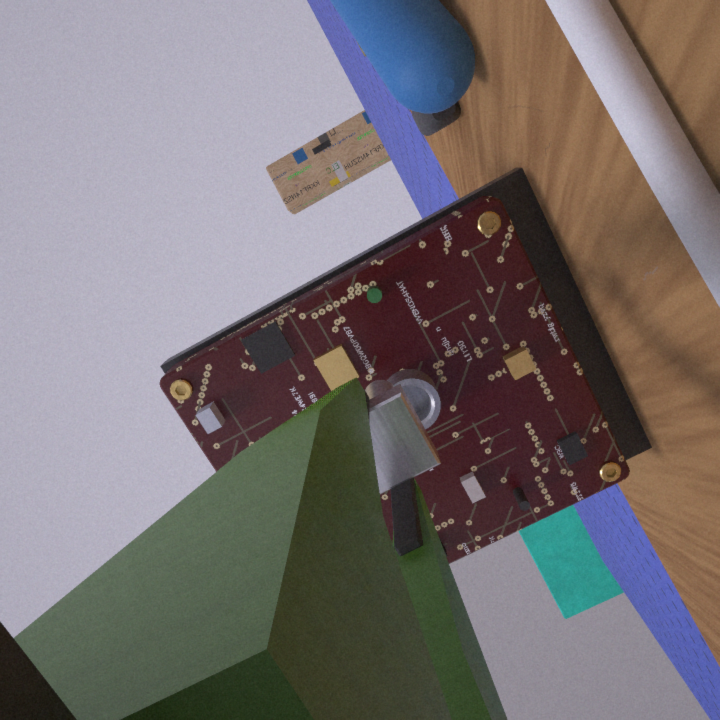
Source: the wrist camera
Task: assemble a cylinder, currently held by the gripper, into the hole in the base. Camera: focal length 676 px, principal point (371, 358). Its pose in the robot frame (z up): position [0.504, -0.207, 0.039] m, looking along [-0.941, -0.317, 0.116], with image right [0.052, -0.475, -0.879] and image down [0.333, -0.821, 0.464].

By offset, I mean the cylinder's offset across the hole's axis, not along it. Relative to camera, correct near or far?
Far
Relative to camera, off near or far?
Near
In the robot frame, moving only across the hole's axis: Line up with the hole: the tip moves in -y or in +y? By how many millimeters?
-y, 8.7 mm
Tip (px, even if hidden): (380, 395)
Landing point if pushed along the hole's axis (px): (380, 386)
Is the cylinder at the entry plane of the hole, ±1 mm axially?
No
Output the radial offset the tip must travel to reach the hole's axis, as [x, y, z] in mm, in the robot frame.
[0.7, -8.7, -4.8]
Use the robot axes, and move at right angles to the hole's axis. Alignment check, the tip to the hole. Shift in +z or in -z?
-z
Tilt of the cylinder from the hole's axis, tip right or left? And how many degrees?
0°
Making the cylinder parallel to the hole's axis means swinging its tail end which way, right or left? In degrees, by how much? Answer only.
0°
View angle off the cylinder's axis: 17°
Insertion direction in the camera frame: [-0.01, -0.27, 0.96]
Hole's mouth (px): (411, 406)
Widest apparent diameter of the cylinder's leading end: 28 px
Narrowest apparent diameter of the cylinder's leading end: 26 px
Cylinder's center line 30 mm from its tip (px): (383, 437)
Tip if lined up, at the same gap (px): (413, 414)
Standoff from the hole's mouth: 6.7 mm
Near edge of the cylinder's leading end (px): (378, 381)
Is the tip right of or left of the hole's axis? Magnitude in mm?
Left, 7.5 mm
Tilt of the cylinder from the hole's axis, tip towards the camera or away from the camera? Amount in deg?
Away, 1°
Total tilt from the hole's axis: 1°
